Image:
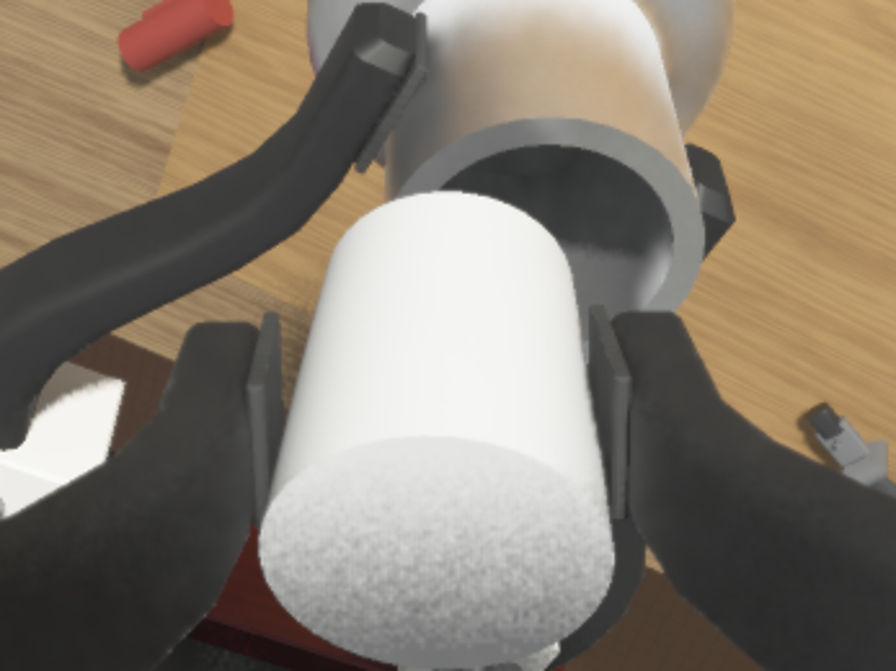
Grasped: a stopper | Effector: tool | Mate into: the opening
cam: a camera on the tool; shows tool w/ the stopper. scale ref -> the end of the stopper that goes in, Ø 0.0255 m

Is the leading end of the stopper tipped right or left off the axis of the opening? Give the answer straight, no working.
Right

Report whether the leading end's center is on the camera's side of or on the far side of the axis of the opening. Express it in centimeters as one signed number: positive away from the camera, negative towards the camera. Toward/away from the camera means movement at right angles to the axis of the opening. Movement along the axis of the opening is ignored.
-0.36

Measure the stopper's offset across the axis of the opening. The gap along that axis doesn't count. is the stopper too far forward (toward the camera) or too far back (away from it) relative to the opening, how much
too far forward, 3.6 mm

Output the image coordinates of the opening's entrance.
(542, 251)

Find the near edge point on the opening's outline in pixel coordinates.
(538, 144)

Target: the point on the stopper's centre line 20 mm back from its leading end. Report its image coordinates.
(441, 448)

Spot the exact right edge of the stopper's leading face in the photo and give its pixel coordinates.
(572, 287)

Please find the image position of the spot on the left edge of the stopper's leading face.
(326, 295)

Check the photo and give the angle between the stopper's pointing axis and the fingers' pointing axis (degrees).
20

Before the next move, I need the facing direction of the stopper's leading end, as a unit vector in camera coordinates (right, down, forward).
[0.05, -0.58, 0.81]

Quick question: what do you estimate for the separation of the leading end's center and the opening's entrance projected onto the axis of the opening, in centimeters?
0.97

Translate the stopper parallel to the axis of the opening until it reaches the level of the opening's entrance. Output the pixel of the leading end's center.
(447, 229)
